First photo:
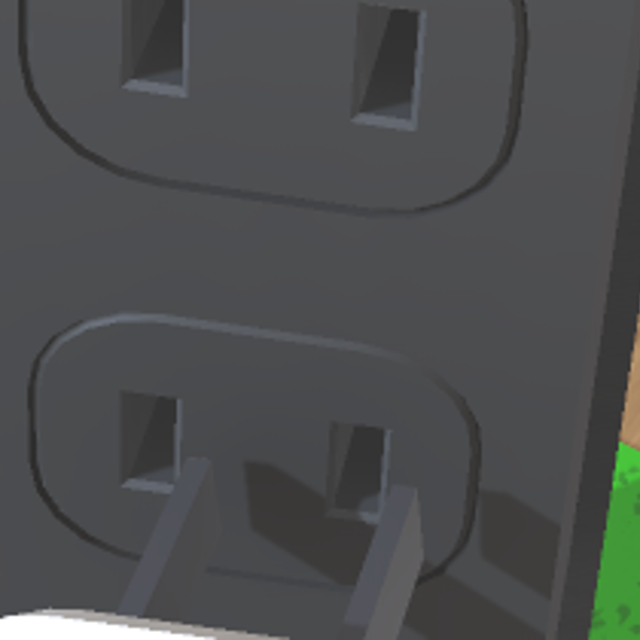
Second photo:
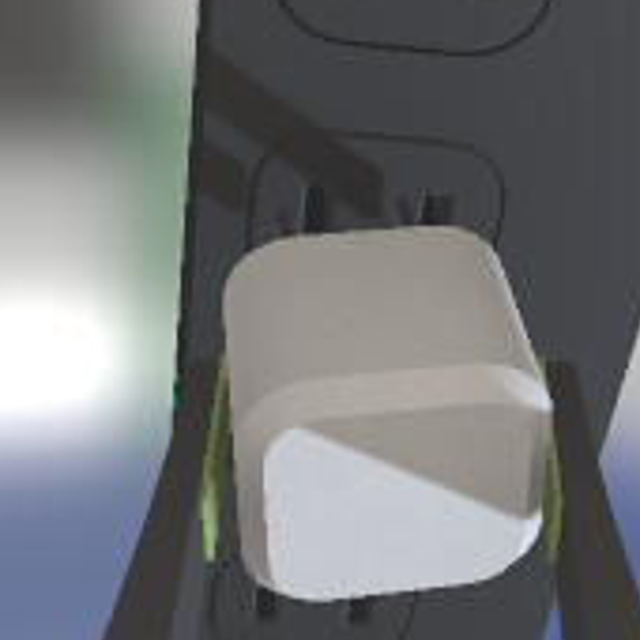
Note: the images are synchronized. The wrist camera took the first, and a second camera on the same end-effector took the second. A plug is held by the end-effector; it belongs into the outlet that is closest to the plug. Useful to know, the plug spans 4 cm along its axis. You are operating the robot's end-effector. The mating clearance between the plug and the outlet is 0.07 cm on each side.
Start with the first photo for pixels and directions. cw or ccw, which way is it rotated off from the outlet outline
ccw
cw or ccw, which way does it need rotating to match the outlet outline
cw
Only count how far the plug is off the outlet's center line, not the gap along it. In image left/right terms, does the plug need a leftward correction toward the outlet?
Yes
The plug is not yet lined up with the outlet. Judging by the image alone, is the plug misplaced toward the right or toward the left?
Toward the right
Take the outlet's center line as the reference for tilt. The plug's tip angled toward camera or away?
toward
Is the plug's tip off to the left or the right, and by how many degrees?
The right, 5°
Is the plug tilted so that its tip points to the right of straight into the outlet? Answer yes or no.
yes
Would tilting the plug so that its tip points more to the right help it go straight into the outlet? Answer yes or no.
no
